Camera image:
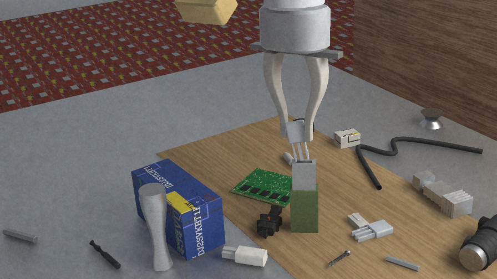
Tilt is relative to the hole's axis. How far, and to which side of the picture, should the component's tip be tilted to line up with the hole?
10.7° to the left
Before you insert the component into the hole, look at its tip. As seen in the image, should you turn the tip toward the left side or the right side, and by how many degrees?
The left side, 10.7 degrees
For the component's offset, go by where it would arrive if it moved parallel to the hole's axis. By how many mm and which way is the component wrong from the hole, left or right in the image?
2 mm left
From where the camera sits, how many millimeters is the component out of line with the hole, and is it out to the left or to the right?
2 mm, to the left
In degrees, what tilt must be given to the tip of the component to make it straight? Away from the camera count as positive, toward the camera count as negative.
+5.5°
